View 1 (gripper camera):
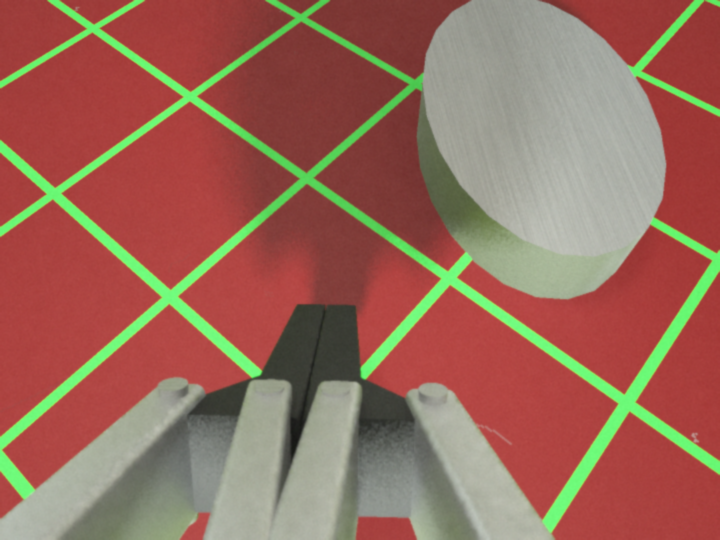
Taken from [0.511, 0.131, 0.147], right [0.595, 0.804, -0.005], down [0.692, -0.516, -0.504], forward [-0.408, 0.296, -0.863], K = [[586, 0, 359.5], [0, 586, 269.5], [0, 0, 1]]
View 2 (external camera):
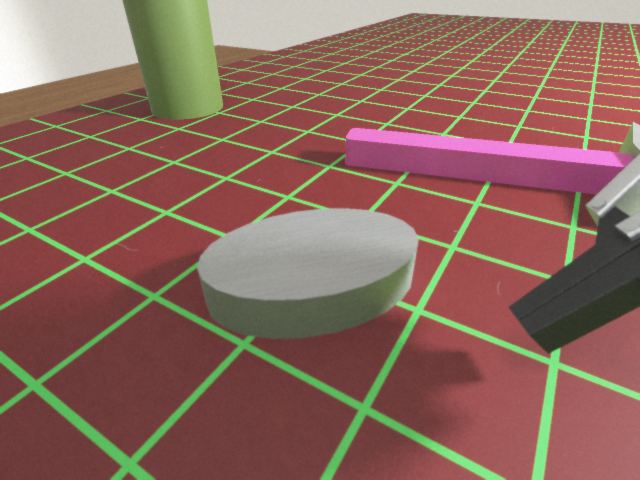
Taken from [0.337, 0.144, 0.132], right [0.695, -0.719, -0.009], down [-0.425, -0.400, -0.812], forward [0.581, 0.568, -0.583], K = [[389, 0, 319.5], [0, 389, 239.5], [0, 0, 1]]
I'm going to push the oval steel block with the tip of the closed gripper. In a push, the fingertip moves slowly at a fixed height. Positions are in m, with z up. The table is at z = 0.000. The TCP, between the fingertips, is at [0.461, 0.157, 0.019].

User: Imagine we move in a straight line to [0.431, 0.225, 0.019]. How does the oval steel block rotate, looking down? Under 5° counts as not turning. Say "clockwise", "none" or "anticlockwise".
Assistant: clockwise

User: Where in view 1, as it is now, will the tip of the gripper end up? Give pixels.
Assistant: [458, 136]

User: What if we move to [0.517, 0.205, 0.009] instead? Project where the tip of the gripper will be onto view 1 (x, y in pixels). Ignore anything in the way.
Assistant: [627, 421]

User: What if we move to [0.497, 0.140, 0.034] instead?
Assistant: [353, 504]

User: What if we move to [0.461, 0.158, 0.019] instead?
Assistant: [327, 337]

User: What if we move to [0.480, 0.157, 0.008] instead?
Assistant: [373, 415]

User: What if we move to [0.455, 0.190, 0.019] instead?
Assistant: [417, 252]

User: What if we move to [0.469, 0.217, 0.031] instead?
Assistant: [542, 207]
